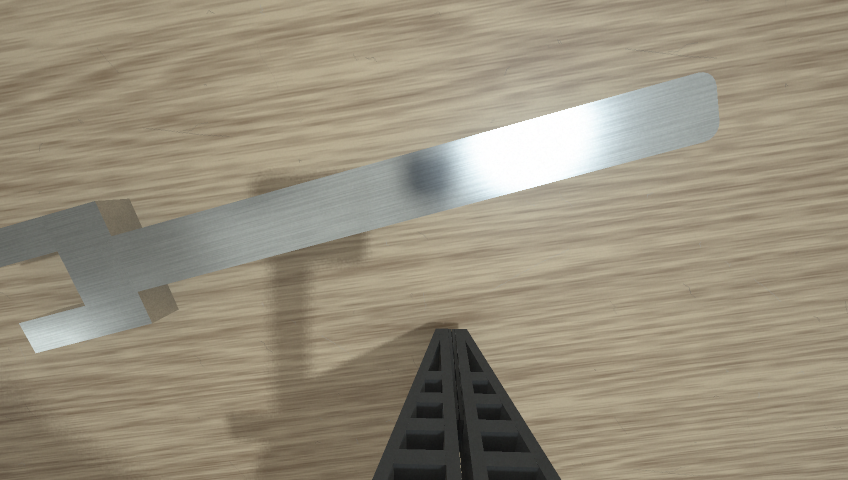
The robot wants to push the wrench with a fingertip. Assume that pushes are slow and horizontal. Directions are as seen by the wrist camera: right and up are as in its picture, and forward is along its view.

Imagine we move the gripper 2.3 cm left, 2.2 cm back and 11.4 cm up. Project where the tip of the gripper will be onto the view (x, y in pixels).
(387, 22)

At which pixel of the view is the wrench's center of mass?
(307, 214)

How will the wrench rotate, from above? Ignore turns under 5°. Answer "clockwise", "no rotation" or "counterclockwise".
counterclockwise

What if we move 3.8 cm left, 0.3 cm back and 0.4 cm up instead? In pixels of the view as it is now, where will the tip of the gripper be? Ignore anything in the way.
(354, 336)

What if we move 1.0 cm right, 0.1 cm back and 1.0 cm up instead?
(476, 319)

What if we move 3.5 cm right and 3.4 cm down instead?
(535, 428)
